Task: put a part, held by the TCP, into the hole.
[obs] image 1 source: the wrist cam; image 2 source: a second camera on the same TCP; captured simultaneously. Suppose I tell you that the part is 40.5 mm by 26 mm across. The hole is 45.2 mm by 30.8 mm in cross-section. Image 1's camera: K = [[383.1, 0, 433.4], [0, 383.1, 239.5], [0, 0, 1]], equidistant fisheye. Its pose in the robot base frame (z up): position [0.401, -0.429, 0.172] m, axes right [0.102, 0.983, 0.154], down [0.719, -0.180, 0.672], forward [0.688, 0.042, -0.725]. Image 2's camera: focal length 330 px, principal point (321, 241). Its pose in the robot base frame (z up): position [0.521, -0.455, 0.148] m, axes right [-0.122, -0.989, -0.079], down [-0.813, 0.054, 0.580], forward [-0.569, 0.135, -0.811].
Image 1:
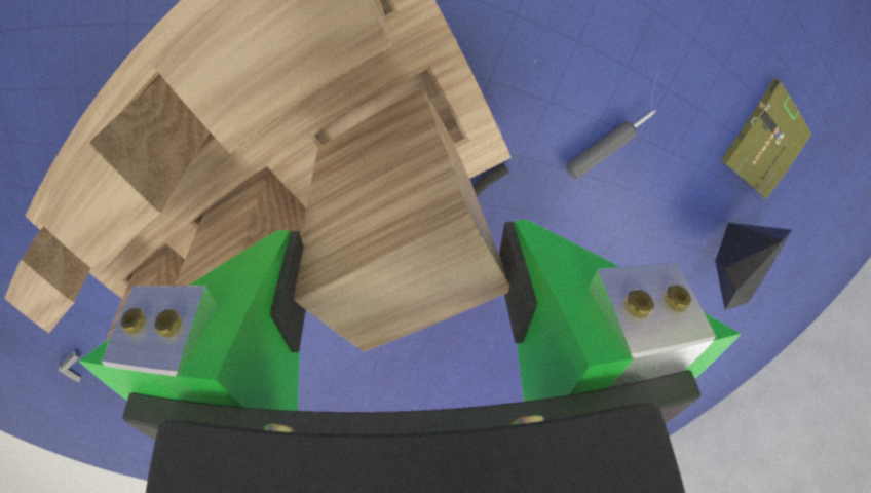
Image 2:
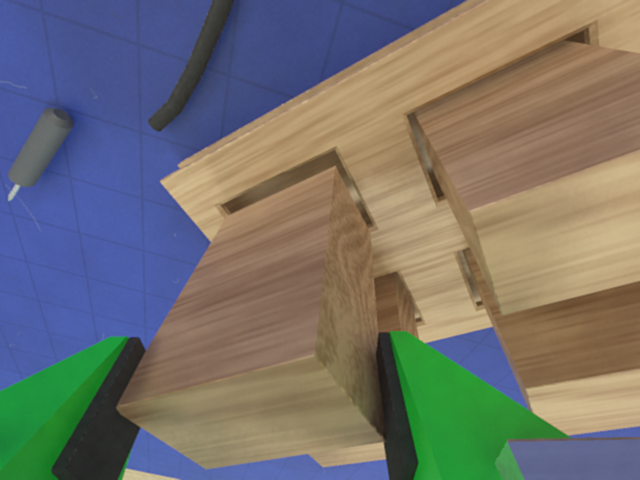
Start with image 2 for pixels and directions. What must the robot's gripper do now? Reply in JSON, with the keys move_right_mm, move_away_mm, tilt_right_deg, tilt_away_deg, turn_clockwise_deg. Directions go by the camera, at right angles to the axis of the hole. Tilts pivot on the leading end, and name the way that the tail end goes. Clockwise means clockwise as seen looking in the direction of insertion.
{"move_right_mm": -1.1, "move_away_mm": 1.2, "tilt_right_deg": 0, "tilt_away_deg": 0, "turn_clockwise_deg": 0}

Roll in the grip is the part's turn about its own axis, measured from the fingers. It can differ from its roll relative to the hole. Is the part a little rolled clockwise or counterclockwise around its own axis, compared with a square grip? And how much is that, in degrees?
27° counterclockwise
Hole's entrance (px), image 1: (390, 136)
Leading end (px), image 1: (387, 146)
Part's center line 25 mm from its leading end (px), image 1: (392, 188)
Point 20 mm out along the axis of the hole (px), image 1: (394, 166)
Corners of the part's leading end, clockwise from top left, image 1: (317, 147), (422, 87), (456, 147), (359, 198)
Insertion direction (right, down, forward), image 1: [-0.15, -0.67, 0.72]
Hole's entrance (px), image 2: (296, 217)
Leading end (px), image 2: (298, 224)
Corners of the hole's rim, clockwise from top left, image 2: (218, 206), (334, 151), (374, 228), (267, 268)
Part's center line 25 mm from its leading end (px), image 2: (286, 273)
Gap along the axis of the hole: 5.6 mm
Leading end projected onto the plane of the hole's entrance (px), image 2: (300, 215)
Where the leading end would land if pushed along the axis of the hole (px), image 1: (387, 139)
